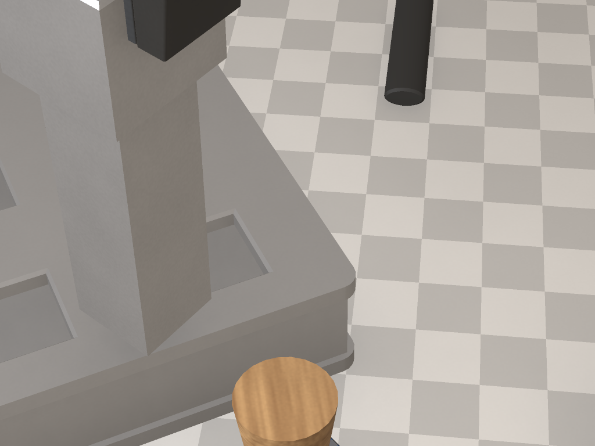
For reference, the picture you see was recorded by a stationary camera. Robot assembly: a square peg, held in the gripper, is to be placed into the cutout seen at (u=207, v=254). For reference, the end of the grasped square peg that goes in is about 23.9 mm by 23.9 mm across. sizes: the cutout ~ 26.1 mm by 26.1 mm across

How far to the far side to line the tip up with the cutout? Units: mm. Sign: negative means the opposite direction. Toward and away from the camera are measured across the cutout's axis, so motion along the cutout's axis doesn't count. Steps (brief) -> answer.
Tip at [145, 303], cutout at [207, 254]
Gap along the axis ≈ 12.9 mm
Pushed straight in, it lands at [150, 336]
Its miss has a component of 75.2 px to the near side
Scale that way ≈ 2.69 px/mm
Offset = 75.2 / 2.69 = 28.0 mm
Answer: +28.0
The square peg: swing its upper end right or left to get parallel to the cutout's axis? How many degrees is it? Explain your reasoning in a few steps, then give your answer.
Tip at [145, 303]
50 mm back along its center line: [128, 166]
If it were straight, that would be at [124, 158]
The difference has a component of 3.1 px right
At about 4.39 px/mm, that's 3.1 / 4.39 = 0.7 mm
Its upper end leans asin(0.7 / 50) = 1° that way, so its tip points left
Answer: 1° left
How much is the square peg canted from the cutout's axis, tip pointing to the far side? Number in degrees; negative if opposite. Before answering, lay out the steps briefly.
Tip at [145, 303]
50 mm back along its center line: [128, 166]
If it were straight, that would be at [124, 158]
The difference has a component of 8.3 px to the near side
At about 2.86 px/mm, that's 8.3 / 2.86 = 2.9 mm
Its upper end leans asin(2.9 / 50) = 3° that way, so its tip points to the far side
Answer: +3
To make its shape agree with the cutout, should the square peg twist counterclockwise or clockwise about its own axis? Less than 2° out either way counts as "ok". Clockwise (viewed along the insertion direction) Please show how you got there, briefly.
Across its tip, its midline runs from [113, 332] to [177, 276]
Matched to the cutout, that would run from [101, 318] to [189, 289]
So it's rolled about 27° counterclockwise
Answer: clockwise
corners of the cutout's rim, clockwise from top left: [148, 238], [233, 211], [268, 270], [180, 299]
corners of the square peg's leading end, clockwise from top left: [79, 309], [143, 254], [211, 298], [147, 356]
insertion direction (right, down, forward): [0.02, 0.72, 0.70]
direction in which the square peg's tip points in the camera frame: [-0.01, 0.68, 0.74]
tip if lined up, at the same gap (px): [204, 221]
